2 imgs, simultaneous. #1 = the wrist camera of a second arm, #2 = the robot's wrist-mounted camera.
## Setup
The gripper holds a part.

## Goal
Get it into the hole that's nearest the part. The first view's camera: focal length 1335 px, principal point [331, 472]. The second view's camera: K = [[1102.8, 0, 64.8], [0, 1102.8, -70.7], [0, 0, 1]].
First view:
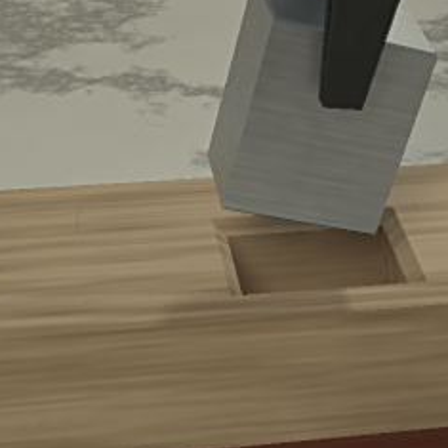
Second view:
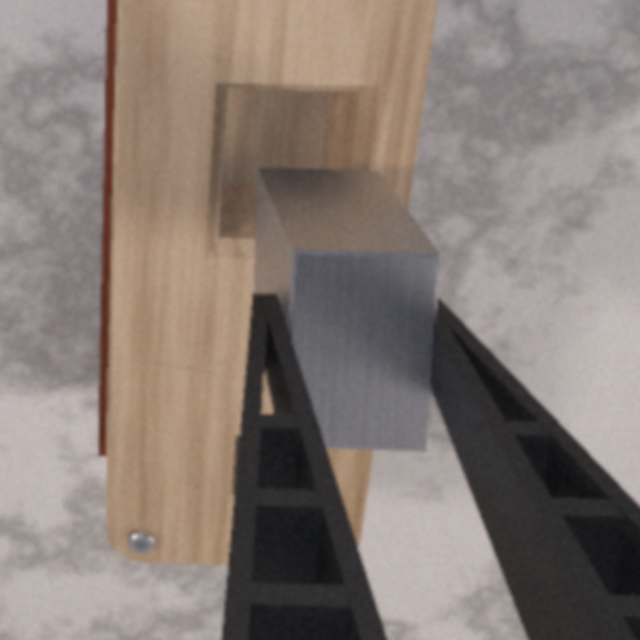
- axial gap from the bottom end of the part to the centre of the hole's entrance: 10.3 mm
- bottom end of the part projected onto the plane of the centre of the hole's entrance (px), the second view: [301, 203]
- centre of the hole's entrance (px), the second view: [288, 175]
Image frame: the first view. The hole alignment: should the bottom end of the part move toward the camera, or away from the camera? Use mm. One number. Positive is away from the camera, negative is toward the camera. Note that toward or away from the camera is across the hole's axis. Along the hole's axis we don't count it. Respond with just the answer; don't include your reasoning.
2.9
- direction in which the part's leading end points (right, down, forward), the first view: [-0.29, 0.76, 0.58]
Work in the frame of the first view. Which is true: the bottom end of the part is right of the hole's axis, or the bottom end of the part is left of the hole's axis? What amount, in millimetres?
left, 4.1 mm
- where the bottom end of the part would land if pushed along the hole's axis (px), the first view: [288, 258]
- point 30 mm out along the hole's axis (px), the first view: [323, 54]
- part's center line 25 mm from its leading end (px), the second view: [357, 343]
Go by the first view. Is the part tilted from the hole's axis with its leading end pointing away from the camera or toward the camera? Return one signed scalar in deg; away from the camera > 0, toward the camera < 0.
-3
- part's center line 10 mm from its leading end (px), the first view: [309, 132]
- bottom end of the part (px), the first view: [289, 196]
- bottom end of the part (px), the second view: [314, 250]
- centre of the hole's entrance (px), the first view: [316, 249]
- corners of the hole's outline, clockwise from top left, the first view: [226, 224], [383, 213], [410, 274], [243, 287]
